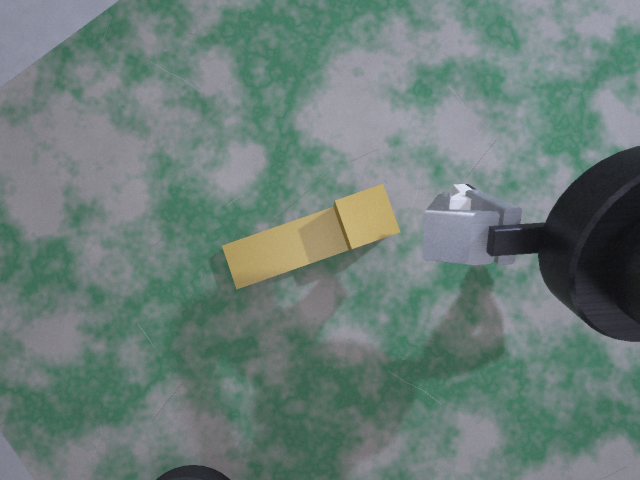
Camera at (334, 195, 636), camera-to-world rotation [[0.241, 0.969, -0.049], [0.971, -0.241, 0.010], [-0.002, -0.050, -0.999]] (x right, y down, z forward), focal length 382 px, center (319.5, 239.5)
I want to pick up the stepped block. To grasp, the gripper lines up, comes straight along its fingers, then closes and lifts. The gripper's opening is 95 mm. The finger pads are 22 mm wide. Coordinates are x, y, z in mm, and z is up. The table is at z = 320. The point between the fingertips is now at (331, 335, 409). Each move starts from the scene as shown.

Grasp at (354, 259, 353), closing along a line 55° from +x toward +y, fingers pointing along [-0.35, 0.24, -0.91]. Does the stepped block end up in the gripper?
No

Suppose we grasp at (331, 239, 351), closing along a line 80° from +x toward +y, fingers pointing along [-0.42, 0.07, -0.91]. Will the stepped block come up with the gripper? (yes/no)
yes

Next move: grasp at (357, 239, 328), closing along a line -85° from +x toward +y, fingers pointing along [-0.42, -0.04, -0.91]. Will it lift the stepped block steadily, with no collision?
No

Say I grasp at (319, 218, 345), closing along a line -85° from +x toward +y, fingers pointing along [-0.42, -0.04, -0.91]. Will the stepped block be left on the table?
No.

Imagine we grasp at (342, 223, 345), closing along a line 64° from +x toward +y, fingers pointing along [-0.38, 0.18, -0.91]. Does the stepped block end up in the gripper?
No.

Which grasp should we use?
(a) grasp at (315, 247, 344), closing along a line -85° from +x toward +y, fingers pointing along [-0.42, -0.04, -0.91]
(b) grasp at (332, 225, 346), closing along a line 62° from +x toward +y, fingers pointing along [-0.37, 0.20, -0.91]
(a)

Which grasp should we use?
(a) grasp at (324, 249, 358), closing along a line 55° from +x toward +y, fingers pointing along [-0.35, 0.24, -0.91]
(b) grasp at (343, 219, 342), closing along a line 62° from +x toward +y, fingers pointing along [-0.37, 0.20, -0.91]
(a)

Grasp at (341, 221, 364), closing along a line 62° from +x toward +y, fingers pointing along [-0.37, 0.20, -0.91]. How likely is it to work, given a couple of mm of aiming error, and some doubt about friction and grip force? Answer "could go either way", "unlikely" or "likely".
unlikely
